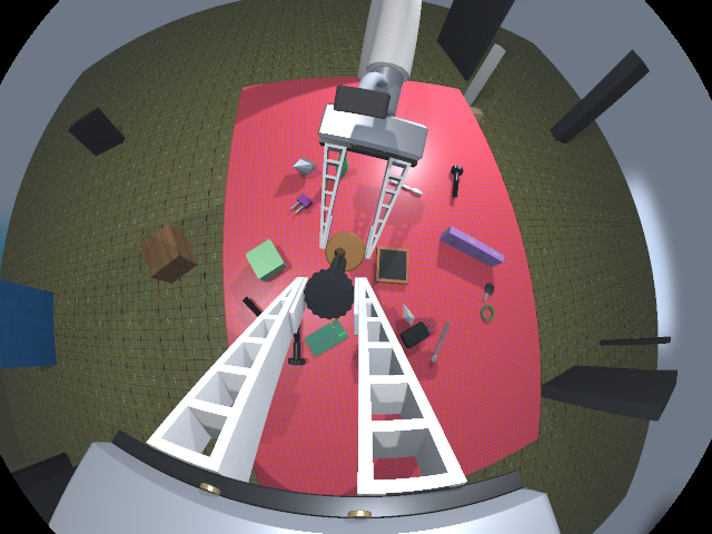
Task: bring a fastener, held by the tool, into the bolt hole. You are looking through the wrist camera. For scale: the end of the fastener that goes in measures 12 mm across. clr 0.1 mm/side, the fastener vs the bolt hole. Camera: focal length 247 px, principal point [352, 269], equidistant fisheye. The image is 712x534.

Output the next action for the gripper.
Swing the fastener's tail end 3° to the right and 8° toward the top of the picture, pivoting on its leading end. Move the fastener 1.5 mm to the left and 0.9 mm toward the top of the picture. Then guide it straight in.

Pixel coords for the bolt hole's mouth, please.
[339, 253]

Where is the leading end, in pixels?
[339, 261]

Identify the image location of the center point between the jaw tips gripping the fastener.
[331, 287]

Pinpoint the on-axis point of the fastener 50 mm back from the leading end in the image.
[333, 281]

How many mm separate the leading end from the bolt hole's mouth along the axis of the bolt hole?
Can't tell exactly from nearly end-on: roughly 51 to 79 mm. A side view would help.

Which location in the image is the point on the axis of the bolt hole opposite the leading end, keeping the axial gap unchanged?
[337, 260]

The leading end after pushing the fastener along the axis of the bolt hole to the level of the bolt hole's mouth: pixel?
[341, 253]
